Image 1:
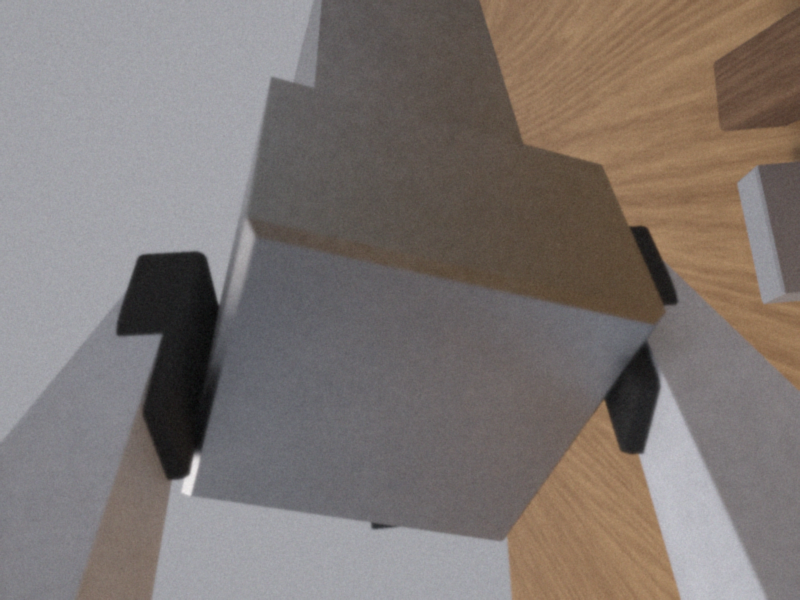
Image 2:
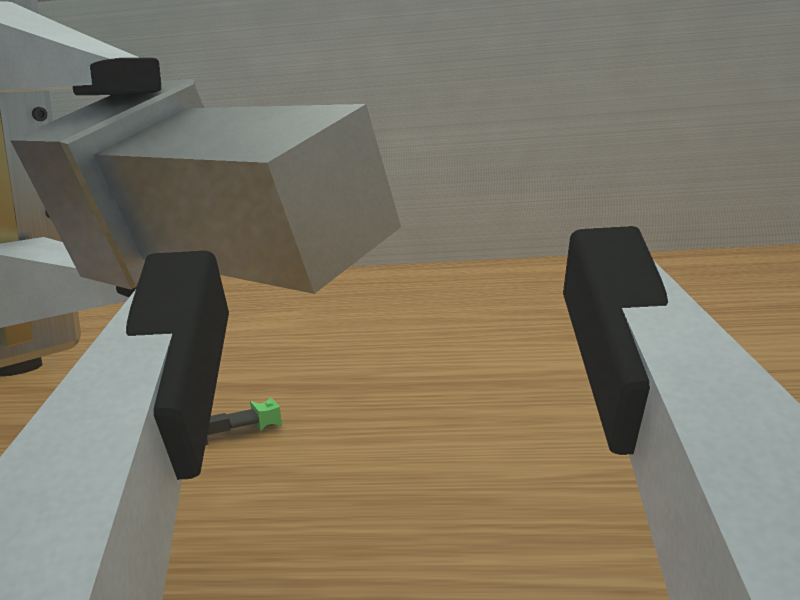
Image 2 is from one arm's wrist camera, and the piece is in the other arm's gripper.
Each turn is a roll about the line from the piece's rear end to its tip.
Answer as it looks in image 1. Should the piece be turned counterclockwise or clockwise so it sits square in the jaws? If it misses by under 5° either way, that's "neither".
counterclockwise
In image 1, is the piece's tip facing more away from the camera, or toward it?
away
